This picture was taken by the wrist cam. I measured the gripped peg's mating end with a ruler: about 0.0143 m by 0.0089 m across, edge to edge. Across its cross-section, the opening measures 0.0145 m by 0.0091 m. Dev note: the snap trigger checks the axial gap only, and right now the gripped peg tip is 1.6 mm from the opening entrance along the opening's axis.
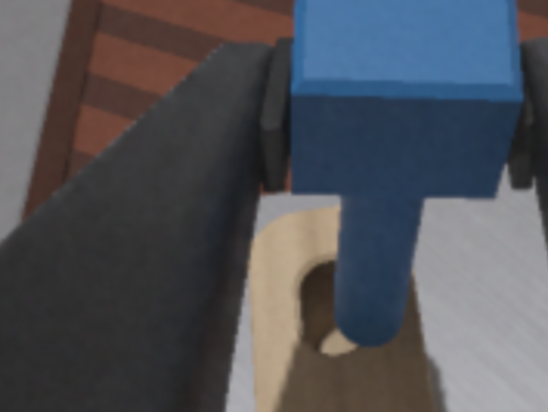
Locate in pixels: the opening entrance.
(334, 302)
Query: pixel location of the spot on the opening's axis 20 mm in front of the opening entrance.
(315, 210)
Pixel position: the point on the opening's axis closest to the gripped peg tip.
(332, 296)
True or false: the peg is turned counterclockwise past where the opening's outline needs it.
False
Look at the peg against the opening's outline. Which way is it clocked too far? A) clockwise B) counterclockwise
A
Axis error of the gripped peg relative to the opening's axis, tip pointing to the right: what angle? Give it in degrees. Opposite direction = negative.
-7
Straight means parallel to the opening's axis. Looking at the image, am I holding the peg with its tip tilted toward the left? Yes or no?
Yes
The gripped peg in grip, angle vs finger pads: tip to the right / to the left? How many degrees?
Left, 4°
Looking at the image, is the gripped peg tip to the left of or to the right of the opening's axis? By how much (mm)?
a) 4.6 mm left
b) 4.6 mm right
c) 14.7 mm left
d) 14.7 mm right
b
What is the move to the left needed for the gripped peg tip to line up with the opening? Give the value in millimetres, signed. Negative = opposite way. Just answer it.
+4.6
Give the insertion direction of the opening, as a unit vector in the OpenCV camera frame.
[0.08, 0.68, 0.73]
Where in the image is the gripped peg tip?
(368, 295)
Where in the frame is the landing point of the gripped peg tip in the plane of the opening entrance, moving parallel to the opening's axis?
(369, 302)
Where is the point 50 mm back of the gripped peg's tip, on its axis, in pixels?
(395, 87)
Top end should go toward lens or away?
away
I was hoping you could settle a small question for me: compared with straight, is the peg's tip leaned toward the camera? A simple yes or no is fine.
No
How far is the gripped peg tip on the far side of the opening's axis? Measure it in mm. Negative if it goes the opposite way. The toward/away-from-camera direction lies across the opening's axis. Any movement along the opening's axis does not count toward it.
-0.9
